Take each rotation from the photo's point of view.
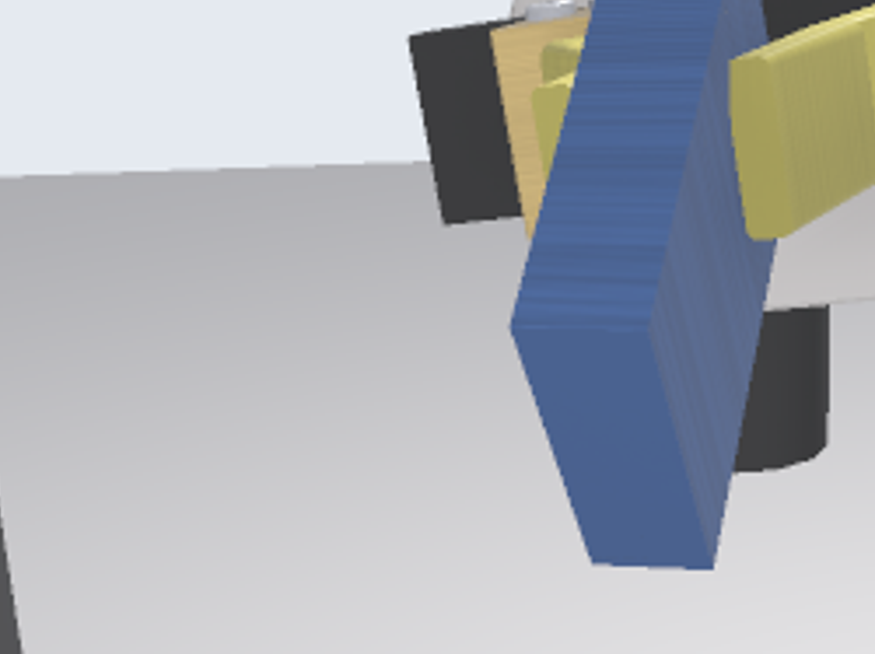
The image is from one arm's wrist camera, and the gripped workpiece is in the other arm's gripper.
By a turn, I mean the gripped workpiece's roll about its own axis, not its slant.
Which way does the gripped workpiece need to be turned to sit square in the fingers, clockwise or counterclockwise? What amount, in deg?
10° counterclockwise
